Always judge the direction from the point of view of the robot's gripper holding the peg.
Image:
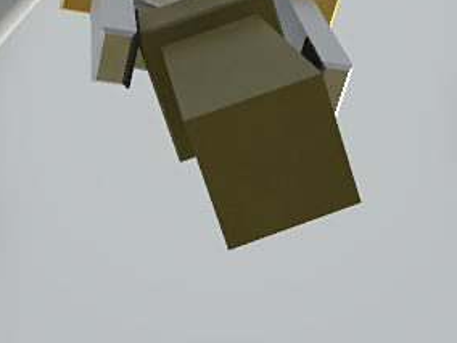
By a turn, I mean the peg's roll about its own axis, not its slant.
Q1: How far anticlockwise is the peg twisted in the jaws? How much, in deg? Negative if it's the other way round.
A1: -29

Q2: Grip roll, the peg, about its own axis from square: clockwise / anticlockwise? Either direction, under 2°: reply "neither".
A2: Clockwise
